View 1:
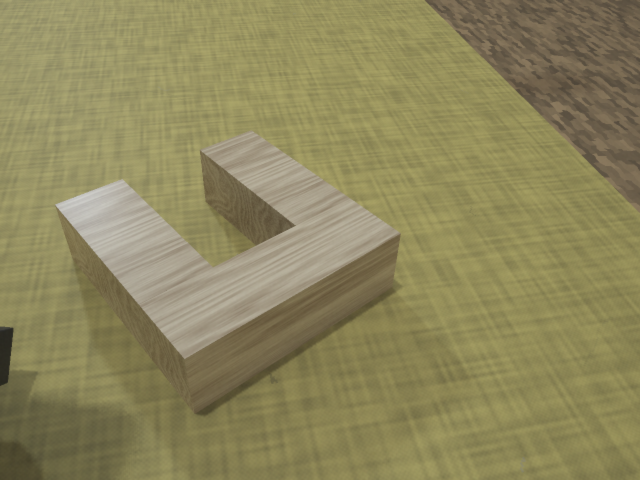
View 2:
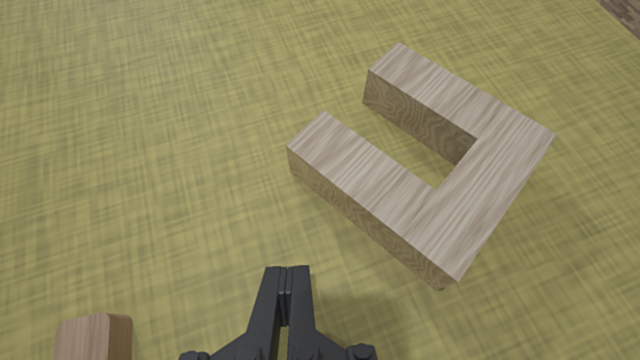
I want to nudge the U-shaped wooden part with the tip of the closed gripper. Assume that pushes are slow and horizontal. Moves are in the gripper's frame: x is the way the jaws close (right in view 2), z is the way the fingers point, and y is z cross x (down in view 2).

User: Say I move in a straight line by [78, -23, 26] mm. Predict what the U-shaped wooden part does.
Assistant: It slides, and turns counterclockwise by about 30° (seen from above).

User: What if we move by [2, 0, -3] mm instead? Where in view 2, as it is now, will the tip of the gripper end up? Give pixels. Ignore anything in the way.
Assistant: [292, 287]

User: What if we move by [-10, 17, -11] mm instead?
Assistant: [264, 337]

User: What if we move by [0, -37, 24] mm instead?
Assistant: [286, 172]

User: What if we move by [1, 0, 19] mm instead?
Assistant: [293, 253]
